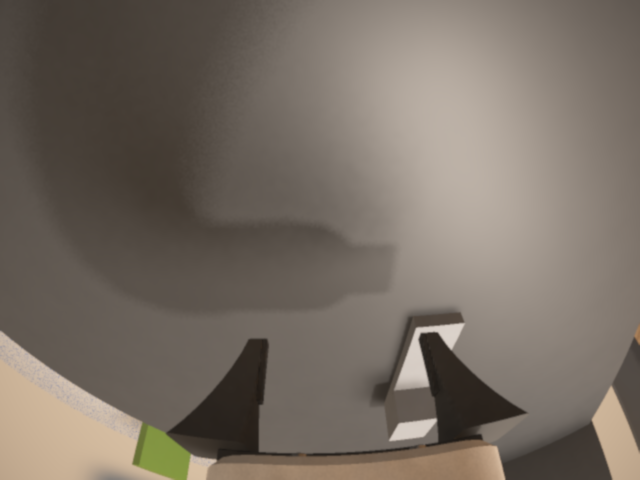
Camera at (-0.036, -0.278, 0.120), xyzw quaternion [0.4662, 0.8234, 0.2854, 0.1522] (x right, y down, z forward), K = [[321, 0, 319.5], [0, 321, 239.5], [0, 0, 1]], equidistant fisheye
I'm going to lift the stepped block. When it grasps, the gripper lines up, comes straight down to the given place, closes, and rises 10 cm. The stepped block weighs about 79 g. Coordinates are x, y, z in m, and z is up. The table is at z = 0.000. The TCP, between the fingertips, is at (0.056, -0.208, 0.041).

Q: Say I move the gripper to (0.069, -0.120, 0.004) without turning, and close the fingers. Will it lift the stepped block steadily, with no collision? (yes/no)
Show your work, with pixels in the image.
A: Open fingertips: (390, 340) and (480, 331)
Their height above the table: 0.004 m
Way in: clear.
The fingers overlap it by 0.006 m from their tips.
Width at the pads: 0.032 m
Once gripped, the pads press on it head-on.
Weight: about 79 g
Center of mass: (413, 396), 0.071 m horizontally from the middle of where it's gripped
The pads can hold that.
Answer: yes
